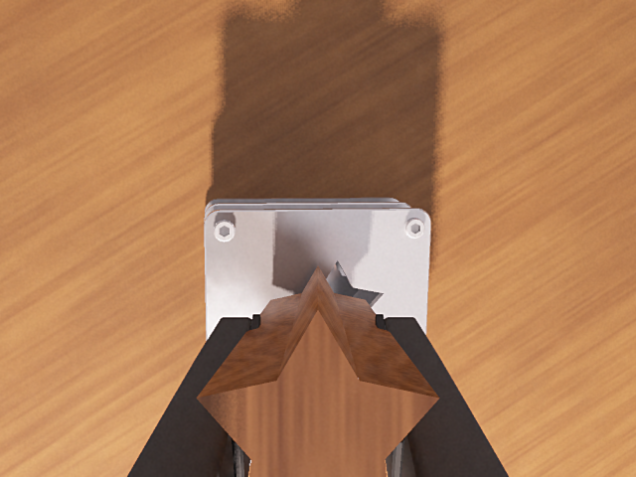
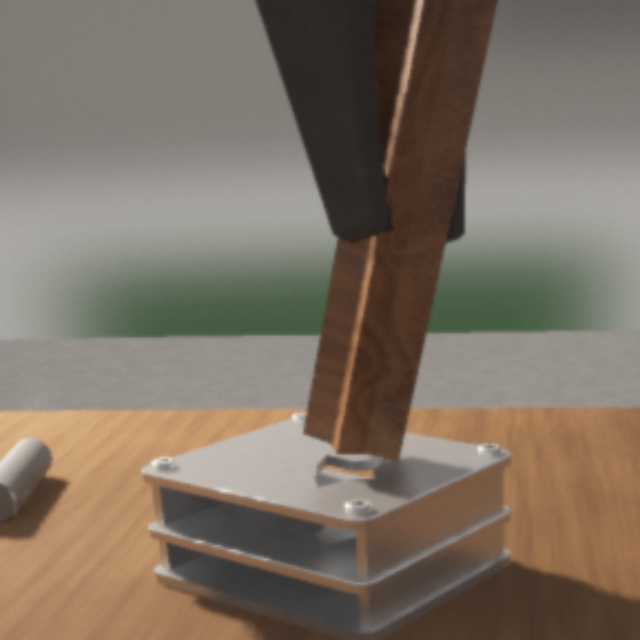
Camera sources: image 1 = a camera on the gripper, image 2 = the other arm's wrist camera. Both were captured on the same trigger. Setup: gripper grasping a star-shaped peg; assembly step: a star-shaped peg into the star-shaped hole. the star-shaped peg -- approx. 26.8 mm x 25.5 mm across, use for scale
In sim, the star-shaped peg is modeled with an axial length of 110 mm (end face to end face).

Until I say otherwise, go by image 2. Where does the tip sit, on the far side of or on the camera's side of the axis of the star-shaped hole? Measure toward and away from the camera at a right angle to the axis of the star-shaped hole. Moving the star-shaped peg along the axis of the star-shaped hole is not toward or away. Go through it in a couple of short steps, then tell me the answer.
Image 2: tip at [356, 445], star-shaped hole at [340, 470]
Image 1: tip at [318, 315], star-shaped hole at [336, 310]
Let g be the gap along the axis, d the offset away from image 2's camera, and s the offset to the right in image 2
s ≈ 4.3 mm
In image 2 it looks 6.2 mm out along the axis: 0.96 g + 0.29 d = 6.2
In image 1 it looks -5.1 mm across the axis (right is positive): -1.0 d - 0.1 s = -5.1
Solving: g = 5.0 mm, d = 4.7 mm
=> far side
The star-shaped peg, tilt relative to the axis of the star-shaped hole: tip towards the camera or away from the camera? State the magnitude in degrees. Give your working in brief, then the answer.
If it were straight, the star-shaped peg would be seen about 74° from end-on
It's seen about 76° from end-on
Its rear end leans 76 - 74 = 2° away from the camera, so its tip points towards the camera
=> towards, 2°
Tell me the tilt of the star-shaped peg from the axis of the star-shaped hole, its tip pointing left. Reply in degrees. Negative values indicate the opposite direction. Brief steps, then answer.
Tip at [356, 445]
50 mm back along its center line: [395, 246]
If it were straight, that would be at [346, 242]
The difference has a component of 49.3 px right
At about 4.16 px/mm, that's 49.3 / 4.16 = 11.9 mm
Its rear end leans asin(11.9 / 50) = 14° that way, so its tip points left
=> 14
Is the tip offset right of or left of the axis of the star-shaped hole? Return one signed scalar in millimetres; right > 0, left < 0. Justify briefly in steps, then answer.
Tip at [356, 445], star-shaped hole at [340, 470]
Gap along the axis ≈ 5.0 mm
Pushed straight in, it lands at [357, 464]
Its miss has a component of 16.7 px right
Scale that way ≈ 3.88 px/mm
Offset = 16.7 / 3.88 = 4.3 mm
=> 4.3
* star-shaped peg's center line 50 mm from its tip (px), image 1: [318, 345]
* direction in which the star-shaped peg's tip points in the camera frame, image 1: [0.00, 0.00, 1.00]
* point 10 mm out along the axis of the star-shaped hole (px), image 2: [338, 431]
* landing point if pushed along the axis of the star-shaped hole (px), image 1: [315, 310]
